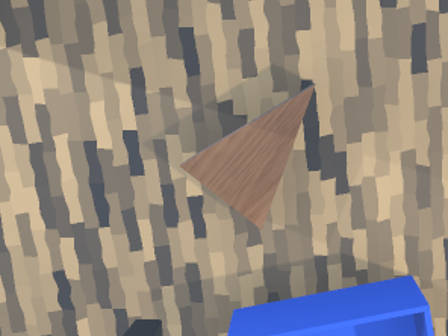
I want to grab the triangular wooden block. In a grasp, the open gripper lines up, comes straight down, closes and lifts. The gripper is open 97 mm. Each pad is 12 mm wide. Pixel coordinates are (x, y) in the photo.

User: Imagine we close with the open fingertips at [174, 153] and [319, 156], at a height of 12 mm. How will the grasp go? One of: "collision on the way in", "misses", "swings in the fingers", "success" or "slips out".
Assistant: success
